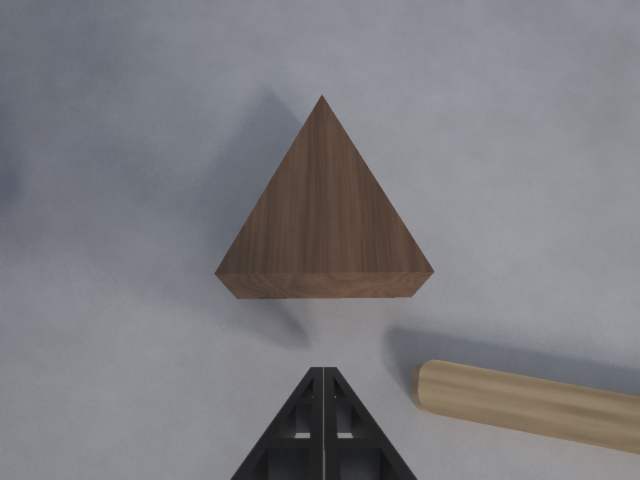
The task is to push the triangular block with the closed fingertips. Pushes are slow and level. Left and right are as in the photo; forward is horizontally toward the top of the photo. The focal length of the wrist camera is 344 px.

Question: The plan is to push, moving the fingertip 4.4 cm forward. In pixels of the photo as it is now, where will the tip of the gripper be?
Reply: (323, 258)

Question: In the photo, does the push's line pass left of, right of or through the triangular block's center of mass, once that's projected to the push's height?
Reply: Through it

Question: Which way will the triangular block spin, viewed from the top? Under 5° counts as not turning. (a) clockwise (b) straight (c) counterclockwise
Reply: b

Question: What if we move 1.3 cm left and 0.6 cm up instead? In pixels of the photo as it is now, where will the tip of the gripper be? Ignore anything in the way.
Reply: (285, 371)
